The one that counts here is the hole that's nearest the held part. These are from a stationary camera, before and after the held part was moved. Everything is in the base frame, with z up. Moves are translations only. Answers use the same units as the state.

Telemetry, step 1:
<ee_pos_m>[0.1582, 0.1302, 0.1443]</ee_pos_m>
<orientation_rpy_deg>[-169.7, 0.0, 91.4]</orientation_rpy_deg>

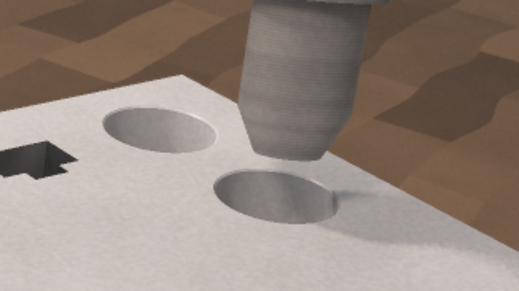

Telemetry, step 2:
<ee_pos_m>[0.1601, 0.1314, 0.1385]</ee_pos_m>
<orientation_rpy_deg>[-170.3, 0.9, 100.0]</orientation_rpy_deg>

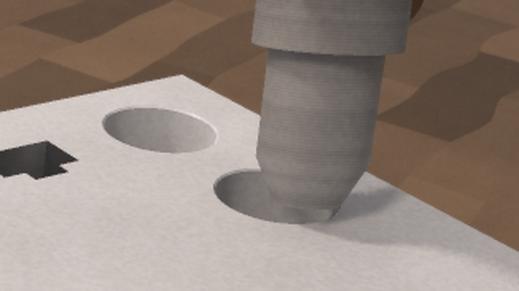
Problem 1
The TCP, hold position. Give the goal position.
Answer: [0.1601, 0.1314, 0.1385]

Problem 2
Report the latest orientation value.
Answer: [-170.3, 0.9, 100.0]

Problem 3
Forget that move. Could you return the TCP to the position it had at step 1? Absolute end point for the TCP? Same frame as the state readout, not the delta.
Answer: [0.1582, 0.1302, 0.1443]
